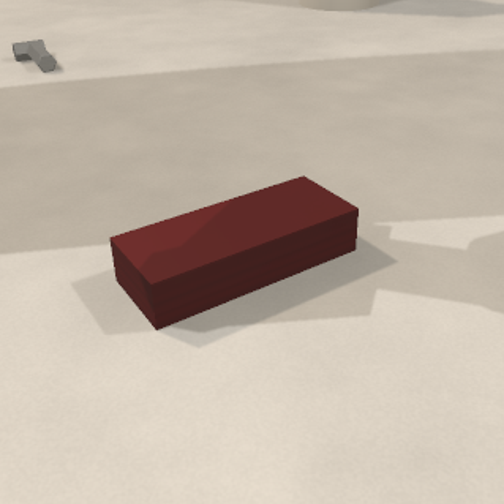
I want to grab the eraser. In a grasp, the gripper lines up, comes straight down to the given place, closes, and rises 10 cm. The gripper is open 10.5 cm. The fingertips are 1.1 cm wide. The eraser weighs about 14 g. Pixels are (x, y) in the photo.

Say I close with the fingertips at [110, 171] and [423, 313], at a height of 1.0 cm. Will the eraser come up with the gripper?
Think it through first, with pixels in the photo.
Way in: clear.
The fingers overlap it by 0.3 cm from their tips.
Width at the pads: 2.6 cm
Once gripped, the pads press on it about 10° from head-on.
Weight: about 14 g
Center of mass: [238, 244], 0.1 cm horizontally from the middle of where it's gripped
The pads can hold that.
Answer: Yes
